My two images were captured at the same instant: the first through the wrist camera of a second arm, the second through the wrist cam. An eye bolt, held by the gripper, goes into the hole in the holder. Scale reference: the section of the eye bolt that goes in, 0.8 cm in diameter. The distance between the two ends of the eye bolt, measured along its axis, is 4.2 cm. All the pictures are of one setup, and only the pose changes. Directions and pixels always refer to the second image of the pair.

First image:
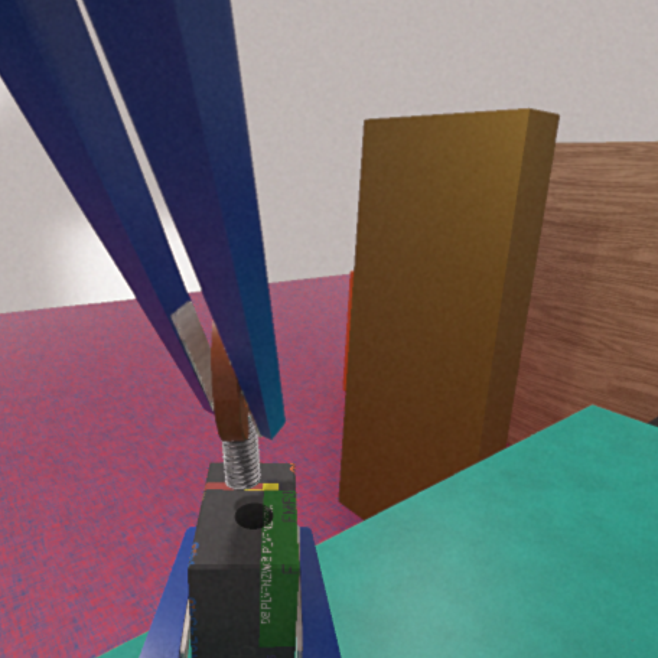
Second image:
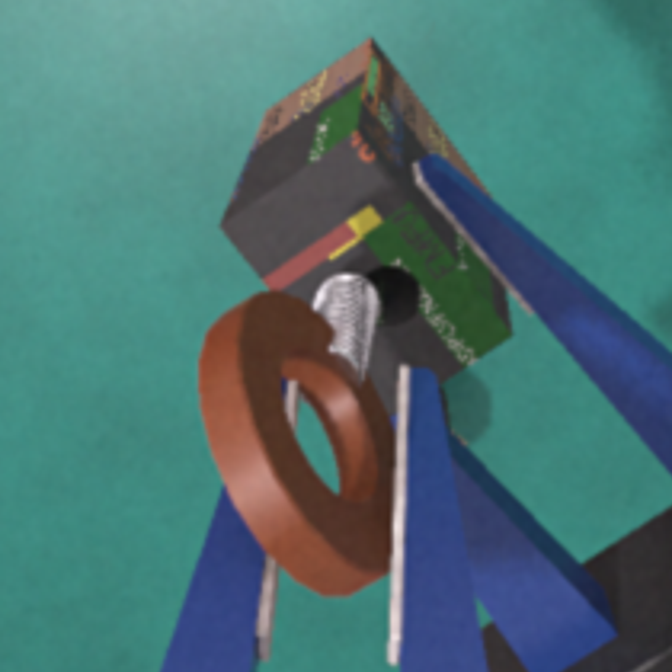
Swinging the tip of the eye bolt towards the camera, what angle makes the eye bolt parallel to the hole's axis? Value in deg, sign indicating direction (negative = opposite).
-1

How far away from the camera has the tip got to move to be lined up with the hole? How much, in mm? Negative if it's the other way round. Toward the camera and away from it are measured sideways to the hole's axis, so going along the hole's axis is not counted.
2

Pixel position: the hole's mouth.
[389, 295]

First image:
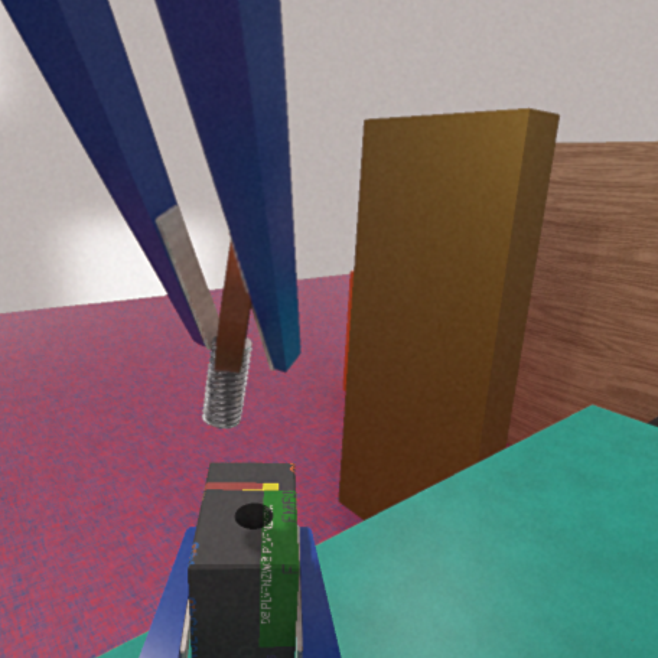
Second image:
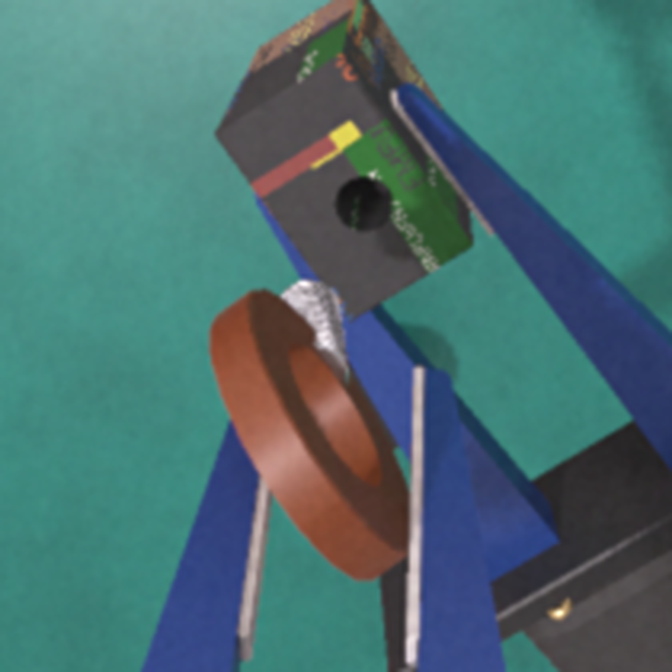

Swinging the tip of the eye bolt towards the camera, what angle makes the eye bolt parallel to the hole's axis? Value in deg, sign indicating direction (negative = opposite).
4

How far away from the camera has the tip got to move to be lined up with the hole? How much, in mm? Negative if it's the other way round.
-4

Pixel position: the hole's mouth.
[364, 204]

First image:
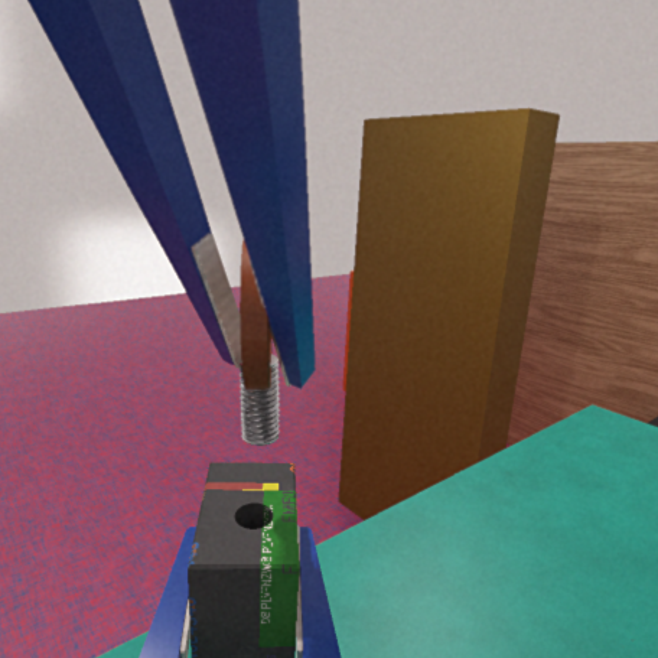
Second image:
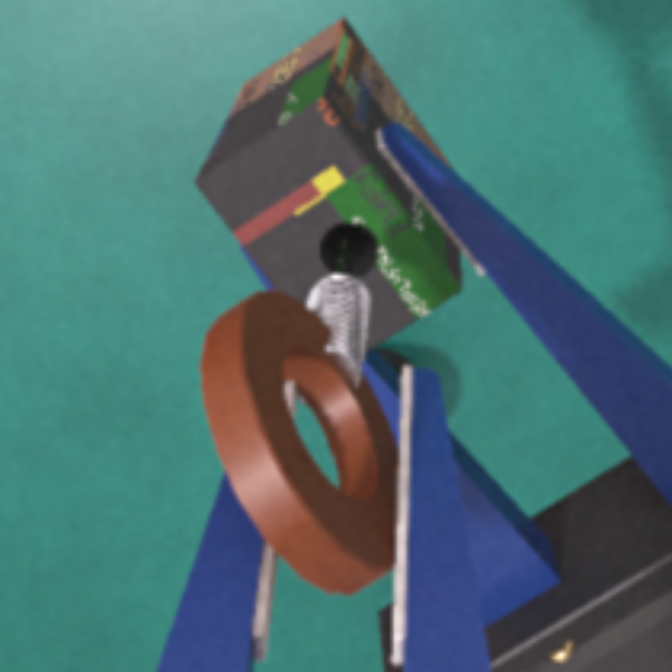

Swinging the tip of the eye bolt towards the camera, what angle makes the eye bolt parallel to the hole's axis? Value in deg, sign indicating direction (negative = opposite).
0

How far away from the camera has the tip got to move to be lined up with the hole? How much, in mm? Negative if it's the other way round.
2

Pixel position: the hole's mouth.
[349, 250]

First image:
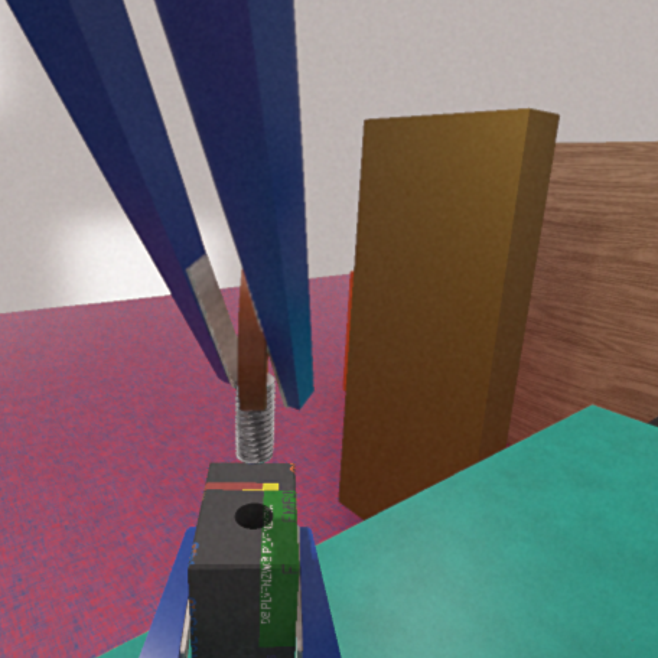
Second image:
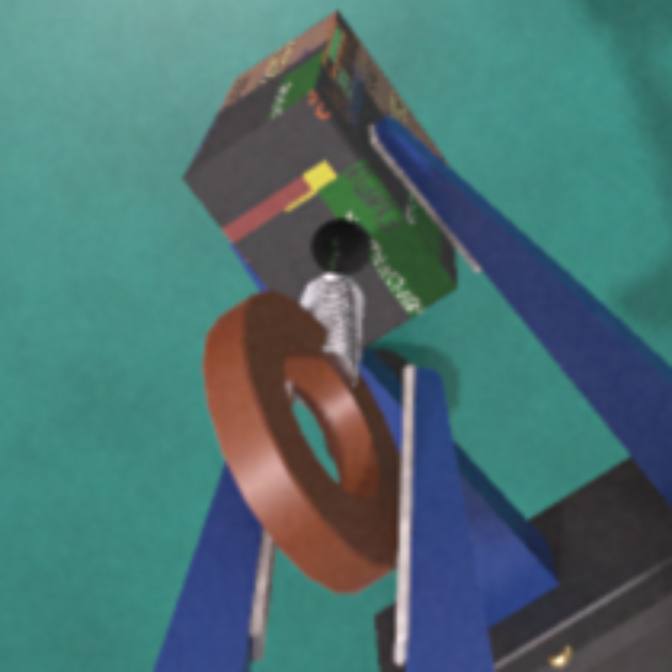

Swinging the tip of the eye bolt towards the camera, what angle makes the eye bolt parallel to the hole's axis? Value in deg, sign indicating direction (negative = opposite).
0

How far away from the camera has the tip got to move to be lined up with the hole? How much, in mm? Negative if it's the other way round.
0

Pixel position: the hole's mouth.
[341, 247]

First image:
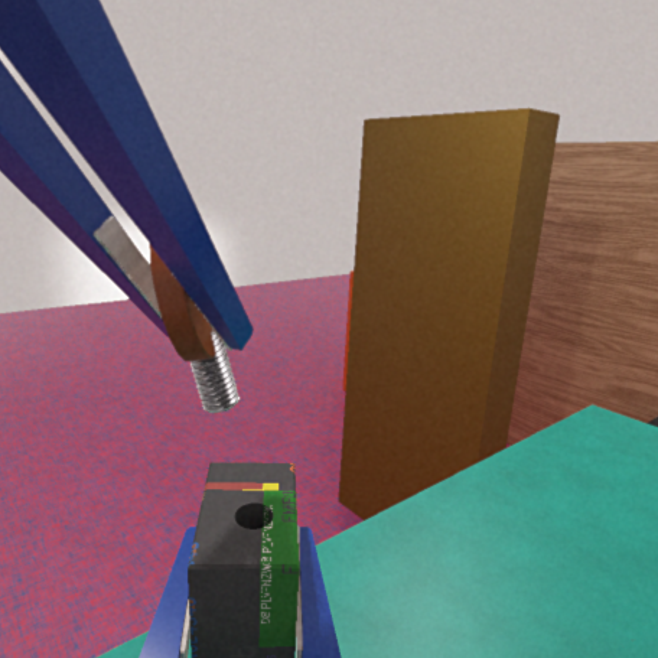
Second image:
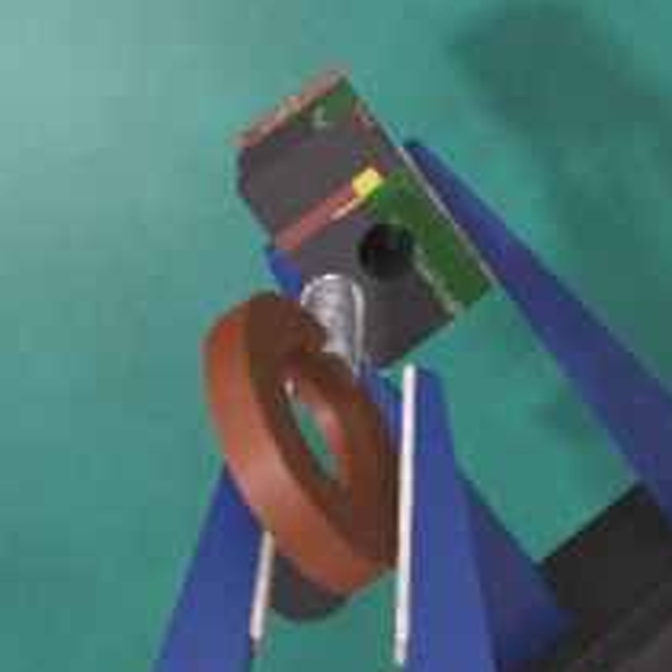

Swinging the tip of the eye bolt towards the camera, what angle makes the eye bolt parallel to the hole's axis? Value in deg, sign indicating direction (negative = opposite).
-7

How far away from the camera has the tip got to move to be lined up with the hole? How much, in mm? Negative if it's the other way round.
4

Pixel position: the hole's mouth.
[387, 251]
